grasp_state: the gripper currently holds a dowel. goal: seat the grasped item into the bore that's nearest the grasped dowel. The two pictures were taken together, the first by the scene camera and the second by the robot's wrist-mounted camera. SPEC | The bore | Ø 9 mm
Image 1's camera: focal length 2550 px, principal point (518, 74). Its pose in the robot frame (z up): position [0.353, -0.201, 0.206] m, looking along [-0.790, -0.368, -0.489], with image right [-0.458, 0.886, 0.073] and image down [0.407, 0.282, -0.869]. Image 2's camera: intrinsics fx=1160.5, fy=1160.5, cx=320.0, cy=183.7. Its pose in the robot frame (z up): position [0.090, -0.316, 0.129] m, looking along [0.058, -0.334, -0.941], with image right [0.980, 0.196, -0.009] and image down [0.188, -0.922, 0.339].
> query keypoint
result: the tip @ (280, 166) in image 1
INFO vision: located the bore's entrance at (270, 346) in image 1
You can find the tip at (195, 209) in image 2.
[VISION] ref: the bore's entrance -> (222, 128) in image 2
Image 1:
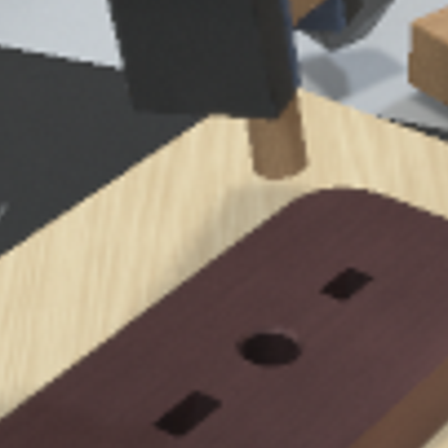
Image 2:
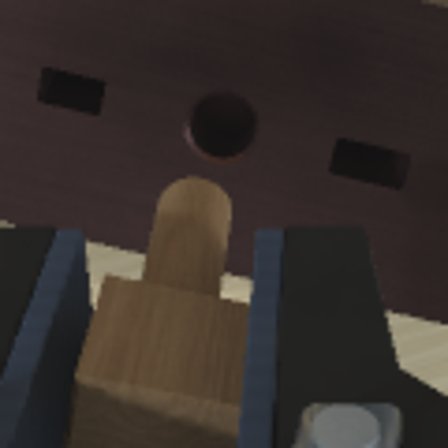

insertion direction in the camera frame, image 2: [0.01, -0.34, 0.94]
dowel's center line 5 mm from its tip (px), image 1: (276, 135)
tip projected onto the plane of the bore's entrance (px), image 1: (274, 347)

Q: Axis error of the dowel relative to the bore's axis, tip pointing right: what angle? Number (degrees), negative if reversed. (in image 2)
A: -3.4

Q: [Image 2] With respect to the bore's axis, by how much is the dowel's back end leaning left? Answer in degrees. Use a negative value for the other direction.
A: -3.4
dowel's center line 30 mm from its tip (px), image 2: (162, 388)
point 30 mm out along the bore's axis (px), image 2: (197, 208)
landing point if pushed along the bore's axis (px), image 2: (221, 123)

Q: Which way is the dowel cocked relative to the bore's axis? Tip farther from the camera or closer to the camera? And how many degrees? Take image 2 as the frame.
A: closer, 9.0°

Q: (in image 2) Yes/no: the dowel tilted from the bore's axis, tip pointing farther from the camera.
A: no

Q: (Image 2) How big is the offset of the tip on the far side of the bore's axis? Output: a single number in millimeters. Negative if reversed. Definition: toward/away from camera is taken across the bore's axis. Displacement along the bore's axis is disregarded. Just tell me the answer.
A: -1
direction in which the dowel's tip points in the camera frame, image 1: [0.09, 0.89, 0.46]
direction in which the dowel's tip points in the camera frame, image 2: [0.00, -0.49, 0.87]
